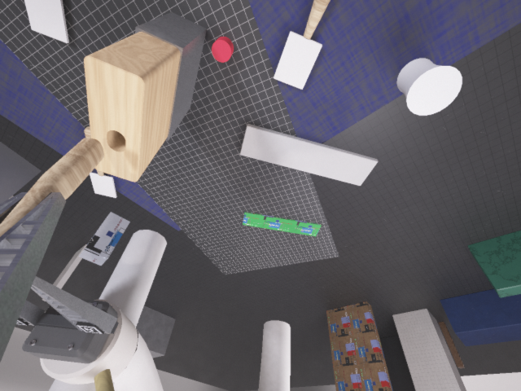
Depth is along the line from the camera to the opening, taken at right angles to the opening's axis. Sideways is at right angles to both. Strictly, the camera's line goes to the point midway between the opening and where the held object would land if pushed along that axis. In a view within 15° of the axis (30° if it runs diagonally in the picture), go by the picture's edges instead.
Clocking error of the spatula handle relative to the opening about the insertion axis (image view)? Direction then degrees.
CCW 22 deg
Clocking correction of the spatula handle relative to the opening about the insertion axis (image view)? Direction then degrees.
CW 22 deg
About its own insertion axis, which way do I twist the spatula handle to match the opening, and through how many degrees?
Clockwise, through 22 degrees.
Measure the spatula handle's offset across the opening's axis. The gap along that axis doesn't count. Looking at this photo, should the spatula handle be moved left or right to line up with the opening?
It should be moved right.
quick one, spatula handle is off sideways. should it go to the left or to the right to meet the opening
to the right
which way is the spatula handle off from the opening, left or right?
left
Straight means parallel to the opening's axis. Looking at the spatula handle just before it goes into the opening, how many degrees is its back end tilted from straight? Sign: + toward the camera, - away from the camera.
+4°
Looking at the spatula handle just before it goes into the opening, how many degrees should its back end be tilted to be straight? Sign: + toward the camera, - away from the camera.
-4°
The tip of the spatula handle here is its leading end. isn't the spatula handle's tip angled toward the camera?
no
